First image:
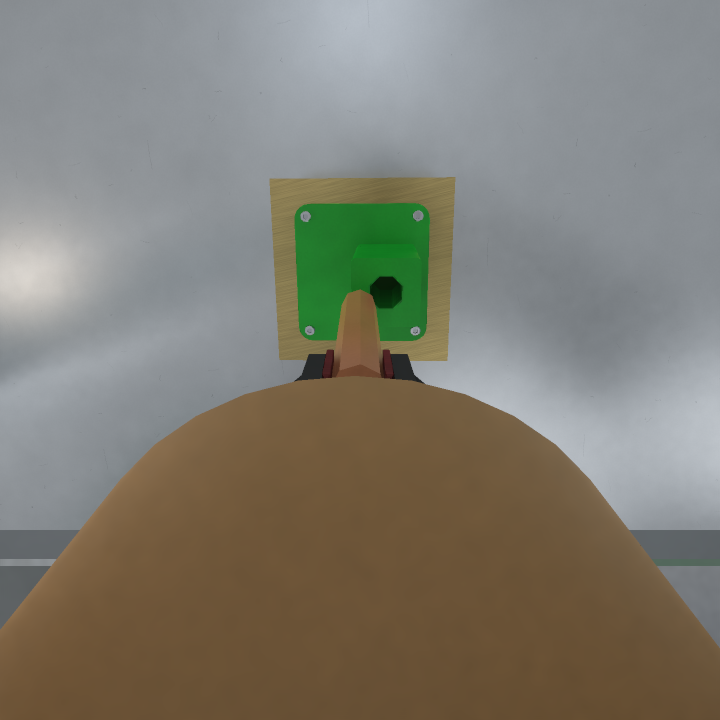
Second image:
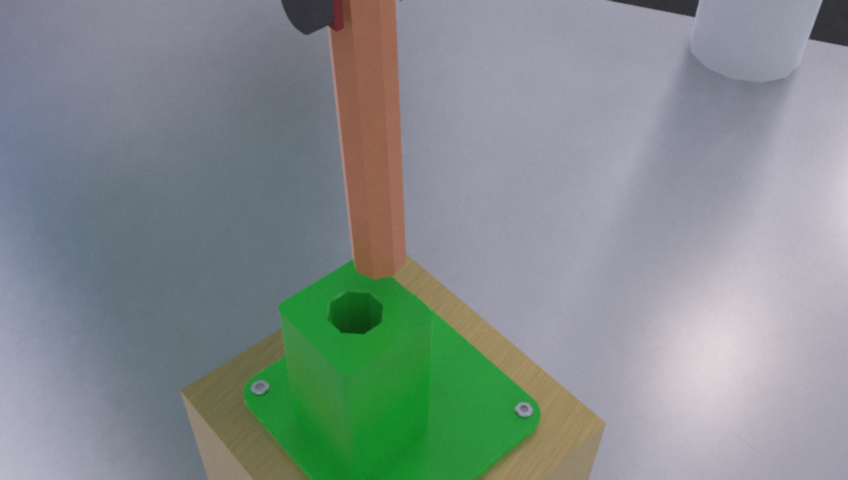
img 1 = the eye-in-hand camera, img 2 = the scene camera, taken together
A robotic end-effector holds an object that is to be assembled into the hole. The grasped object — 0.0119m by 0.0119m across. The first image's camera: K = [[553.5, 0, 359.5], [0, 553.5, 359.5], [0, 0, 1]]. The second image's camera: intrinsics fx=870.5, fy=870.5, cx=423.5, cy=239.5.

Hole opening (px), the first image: [386, 293]
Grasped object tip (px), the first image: [358, 306]
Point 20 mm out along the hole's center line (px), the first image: [386, 303]
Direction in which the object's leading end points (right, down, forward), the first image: [0.00, -0.31, 0.95]
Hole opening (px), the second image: [355, 311]
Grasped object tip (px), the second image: [379, 258]
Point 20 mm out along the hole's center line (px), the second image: [352, 252]
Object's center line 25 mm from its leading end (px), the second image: [373, 180]
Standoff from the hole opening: 8.0 mm
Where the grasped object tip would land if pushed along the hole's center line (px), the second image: [379, 281]
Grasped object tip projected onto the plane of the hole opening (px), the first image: [359, 301]
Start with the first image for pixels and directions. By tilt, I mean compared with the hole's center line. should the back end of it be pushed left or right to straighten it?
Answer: left
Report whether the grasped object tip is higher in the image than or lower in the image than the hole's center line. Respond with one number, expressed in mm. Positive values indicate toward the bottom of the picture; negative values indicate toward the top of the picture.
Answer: 3.6
